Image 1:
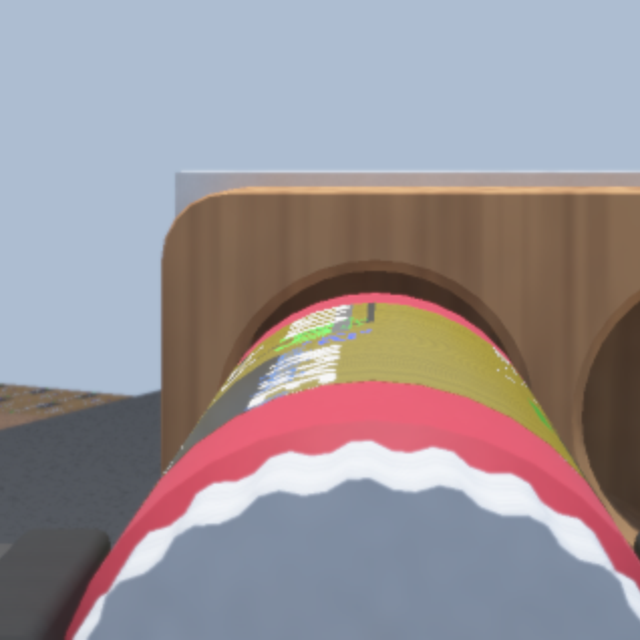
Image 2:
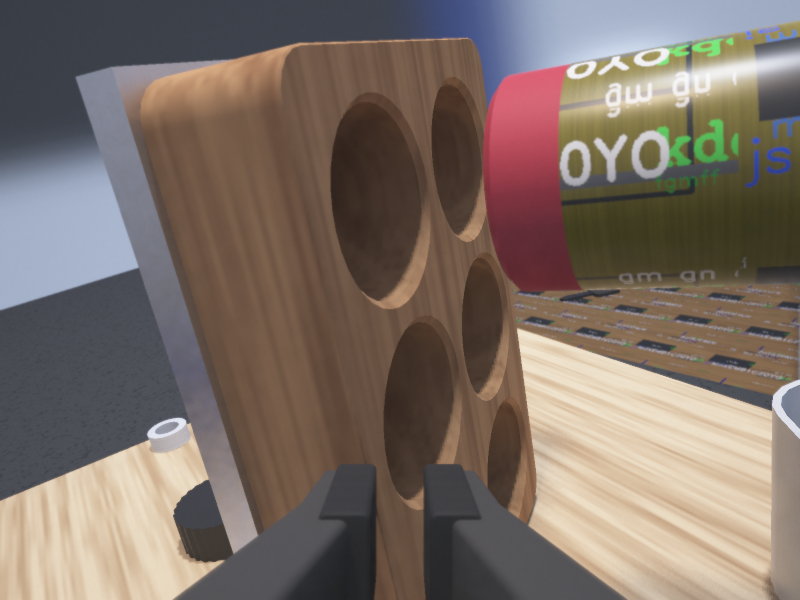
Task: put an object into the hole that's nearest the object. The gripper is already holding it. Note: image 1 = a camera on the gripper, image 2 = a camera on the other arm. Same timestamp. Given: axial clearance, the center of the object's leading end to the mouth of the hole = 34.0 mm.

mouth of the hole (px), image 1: (375, 419)
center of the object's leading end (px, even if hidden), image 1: (375, 458)
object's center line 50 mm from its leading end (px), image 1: (373, 551)
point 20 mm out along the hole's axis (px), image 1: (375, 443)
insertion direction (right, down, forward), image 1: [0.00, 0.00, 1.00]
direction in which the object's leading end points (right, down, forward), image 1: [0.00, 0.00, 1.00]
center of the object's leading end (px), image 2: (514, 186)
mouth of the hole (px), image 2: (388, 202)
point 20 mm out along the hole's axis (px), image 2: (459, 195)
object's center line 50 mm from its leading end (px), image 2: (755, 161)
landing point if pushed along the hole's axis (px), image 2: (387, 200)
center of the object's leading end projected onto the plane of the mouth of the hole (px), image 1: (374, 416)
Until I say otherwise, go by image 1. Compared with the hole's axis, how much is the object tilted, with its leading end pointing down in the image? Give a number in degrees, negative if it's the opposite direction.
-0.1
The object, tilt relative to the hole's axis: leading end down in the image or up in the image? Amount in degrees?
up, 0.1°
